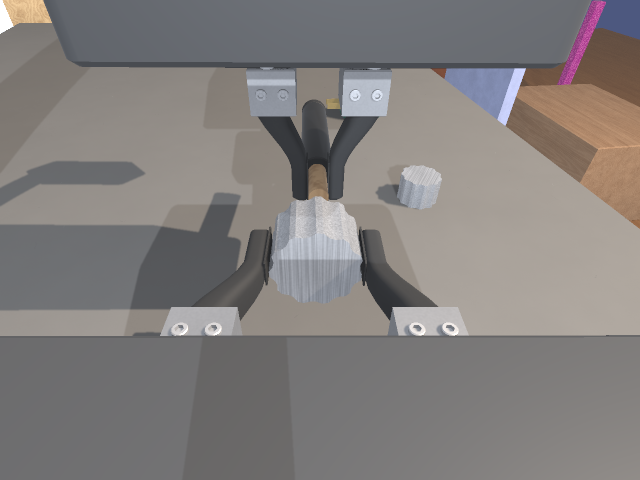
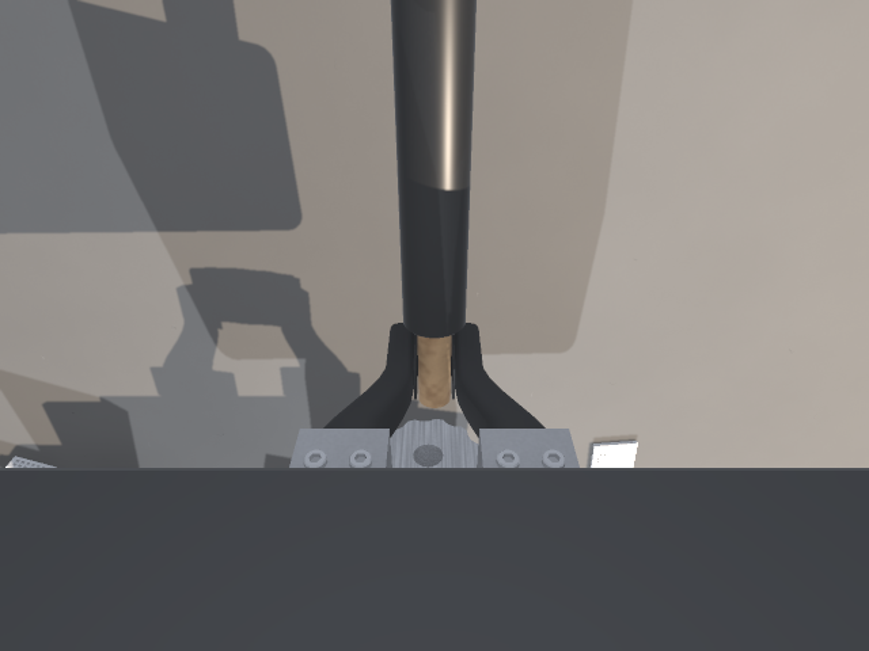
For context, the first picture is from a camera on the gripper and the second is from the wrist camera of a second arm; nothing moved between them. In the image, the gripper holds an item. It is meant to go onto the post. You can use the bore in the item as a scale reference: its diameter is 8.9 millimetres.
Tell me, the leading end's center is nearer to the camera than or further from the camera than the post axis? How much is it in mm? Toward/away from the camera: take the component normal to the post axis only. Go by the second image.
further, 1 mm

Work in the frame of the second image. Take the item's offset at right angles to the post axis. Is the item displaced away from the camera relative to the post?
Yes
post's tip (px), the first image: (318, 197)
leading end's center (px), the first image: (315, 232)
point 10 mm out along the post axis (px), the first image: (319, 210)
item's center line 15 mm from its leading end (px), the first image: (315, 257)
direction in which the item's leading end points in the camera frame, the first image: [-0.03, -0.61, 0.79]
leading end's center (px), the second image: (428, 455)
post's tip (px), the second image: (434, 397)
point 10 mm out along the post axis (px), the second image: (434, 425)
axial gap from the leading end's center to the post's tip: 23 mm
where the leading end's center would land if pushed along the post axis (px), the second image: (427, 394)
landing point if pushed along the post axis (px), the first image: (313, 200)

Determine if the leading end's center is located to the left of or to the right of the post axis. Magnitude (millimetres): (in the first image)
left, 2 mm
